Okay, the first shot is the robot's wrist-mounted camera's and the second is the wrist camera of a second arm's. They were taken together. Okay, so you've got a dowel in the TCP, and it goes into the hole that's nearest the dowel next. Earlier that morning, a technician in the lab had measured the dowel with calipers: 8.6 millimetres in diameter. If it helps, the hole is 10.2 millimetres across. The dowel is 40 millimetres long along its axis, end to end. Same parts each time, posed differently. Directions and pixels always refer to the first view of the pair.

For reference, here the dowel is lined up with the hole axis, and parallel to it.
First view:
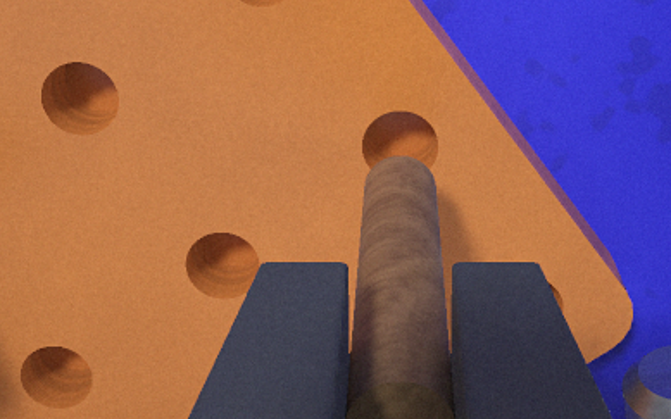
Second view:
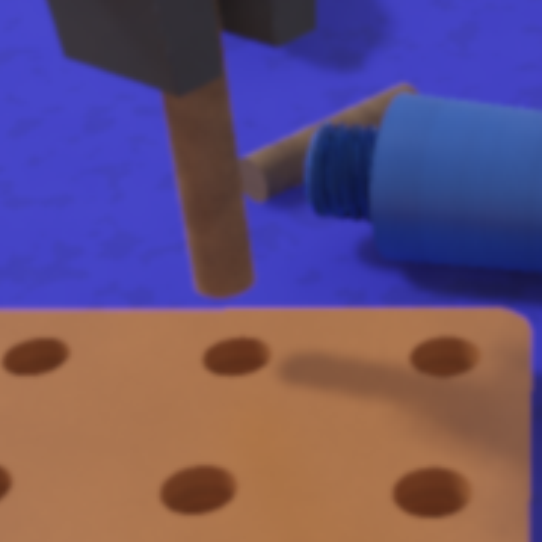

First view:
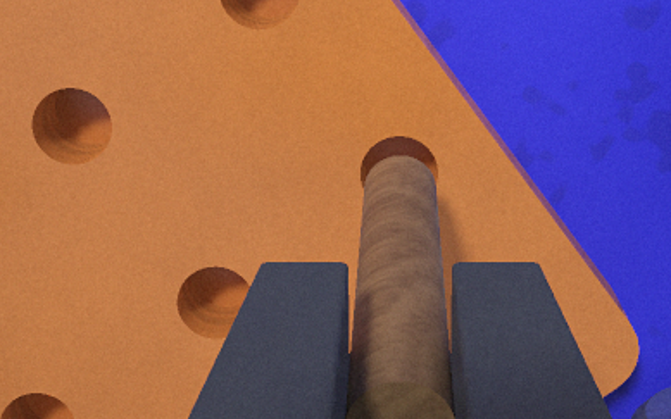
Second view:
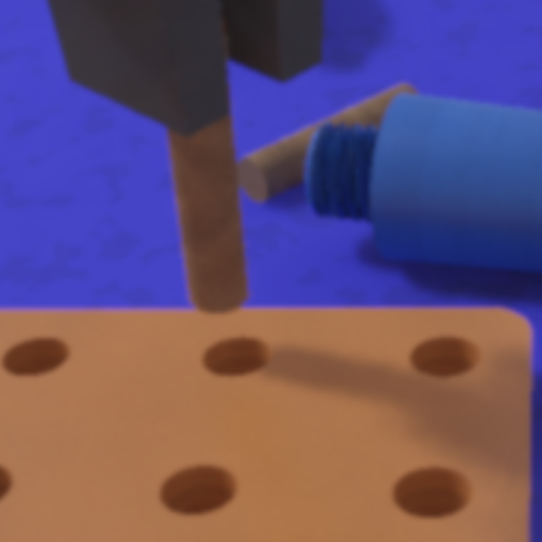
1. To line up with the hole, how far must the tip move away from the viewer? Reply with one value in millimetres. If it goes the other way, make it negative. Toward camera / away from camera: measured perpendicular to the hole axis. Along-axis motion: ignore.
1.7

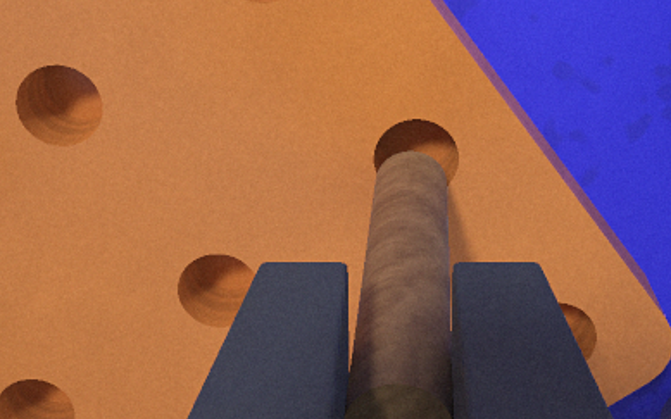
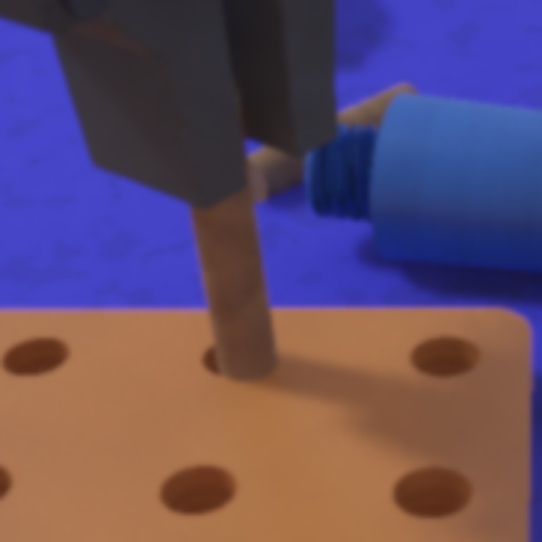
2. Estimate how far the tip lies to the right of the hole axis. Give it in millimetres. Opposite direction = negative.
-0.7
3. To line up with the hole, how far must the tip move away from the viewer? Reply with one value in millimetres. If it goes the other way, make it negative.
-3.1
